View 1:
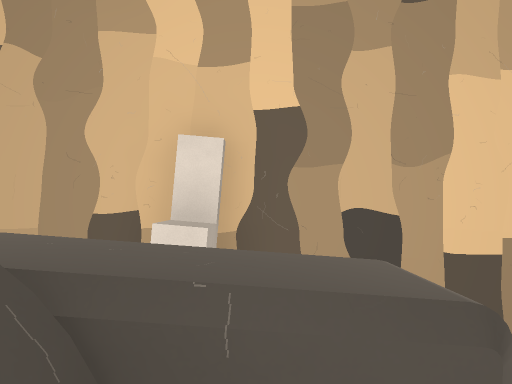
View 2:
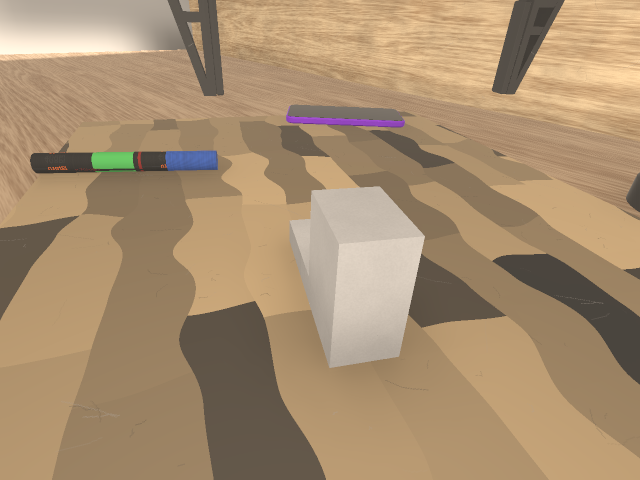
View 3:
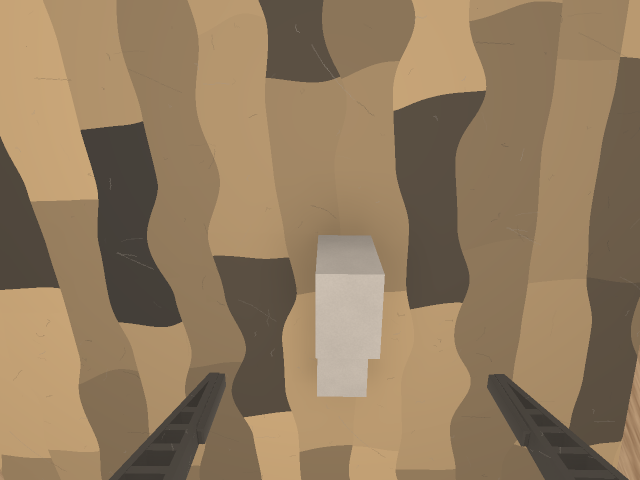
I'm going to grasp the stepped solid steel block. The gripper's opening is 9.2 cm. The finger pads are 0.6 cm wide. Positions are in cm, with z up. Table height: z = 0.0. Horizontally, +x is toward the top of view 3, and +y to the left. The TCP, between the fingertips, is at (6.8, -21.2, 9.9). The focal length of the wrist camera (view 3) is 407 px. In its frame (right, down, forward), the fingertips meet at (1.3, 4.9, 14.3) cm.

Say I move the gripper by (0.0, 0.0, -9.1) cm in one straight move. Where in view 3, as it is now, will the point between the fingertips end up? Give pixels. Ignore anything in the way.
(345, 279)

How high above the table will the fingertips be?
0.8 cm

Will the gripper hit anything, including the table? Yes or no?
No

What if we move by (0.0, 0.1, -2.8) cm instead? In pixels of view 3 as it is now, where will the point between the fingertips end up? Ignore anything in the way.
(348, 338)

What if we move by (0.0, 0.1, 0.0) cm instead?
(352, 379)

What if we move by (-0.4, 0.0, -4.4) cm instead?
(349, 327)

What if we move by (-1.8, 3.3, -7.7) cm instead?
(284, 318)
